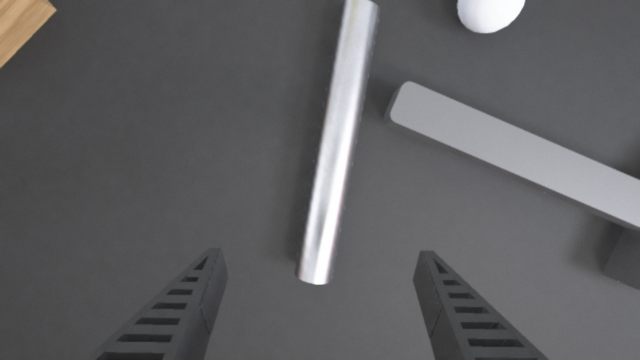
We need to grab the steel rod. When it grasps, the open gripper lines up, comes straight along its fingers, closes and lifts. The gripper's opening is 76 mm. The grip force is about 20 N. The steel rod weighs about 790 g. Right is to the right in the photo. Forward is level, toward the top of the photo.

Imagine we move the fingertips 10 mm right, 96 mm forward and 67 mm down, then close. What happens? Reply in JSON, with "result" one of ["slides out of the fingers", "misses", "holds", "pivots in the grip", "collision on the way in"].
{"result": "misses"}

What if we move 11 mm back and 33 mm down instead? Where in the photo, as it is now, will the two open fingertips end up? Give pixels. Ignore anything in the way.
(245, 261) and (396, 263)
